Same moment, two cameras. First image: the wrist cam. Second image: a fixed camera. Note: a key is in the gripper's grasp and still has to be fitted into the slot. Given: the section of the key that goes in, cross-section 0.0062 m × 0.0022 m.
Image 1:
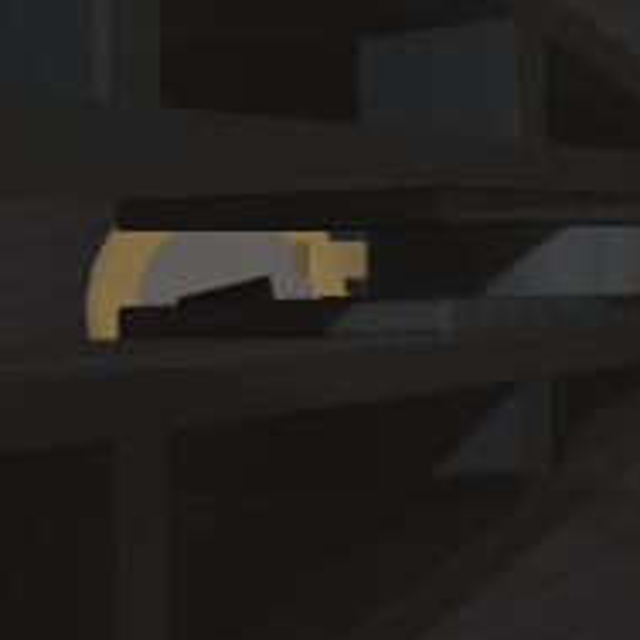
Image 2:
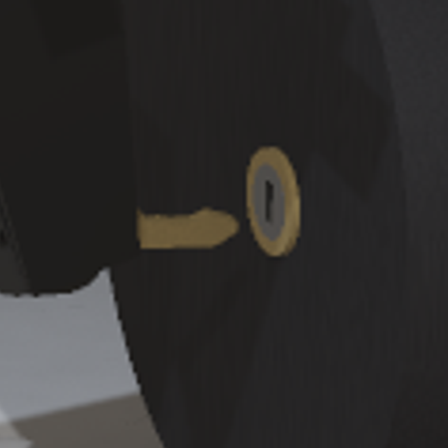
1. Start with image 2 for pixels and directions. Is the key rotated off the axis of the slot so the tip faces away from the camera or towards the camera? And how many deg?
Away, 1°

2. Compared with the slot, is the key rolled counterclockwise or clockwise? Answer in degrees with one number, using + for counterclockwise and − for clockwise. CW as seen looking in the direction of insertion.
-12

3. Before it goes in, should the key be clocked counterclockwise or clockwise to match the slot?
counterclockwise

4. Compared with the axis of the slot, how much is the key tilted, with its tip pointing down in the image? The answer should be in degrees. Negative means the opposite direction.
+3

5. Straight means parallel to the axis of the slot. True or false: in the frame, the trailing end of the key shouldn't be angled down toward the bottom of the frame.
False

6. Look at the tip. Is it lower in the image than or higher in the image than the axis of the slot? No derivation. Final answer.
Lower

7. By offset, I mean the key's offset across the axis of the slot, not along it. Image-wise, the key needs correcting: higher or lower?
Higher

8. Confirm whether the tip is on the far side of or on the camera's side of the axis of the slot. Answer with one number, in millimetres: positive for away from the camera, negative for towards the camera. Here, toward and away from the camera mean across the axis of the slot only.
-2
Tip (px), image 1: x=307, y=259
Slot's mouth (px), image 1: x=228, y=304
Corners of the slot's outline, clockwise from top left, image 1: x=176, y=297, x=270, y=274, x=278, y=311, x=184, y=336
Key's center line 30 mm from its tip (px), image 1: x=580, y=258
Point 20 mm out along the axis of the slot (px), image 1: x=397, y=306
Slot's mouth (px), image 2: x=269, y=202
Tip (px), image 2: x=234, y=224
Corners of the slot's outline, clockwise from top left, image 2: x=266, y=179, x=273, y=184, x=271, y=224, x=265, y=219
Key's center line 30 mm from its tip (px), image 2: x=53, y=231
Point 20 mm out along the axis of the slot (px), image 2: x=151, y=212
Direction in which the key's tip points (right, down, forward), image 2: [0.86, -0.11, 0.50]
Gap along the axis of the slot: 7 mm
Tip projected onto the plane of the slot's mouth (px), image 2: x=275, y=220
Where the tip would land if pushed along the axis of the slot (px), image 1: x=251, y=260

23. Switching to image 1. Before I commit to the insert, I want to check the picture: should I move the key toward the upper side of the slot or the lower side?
Move it toward the lower side in the picture.
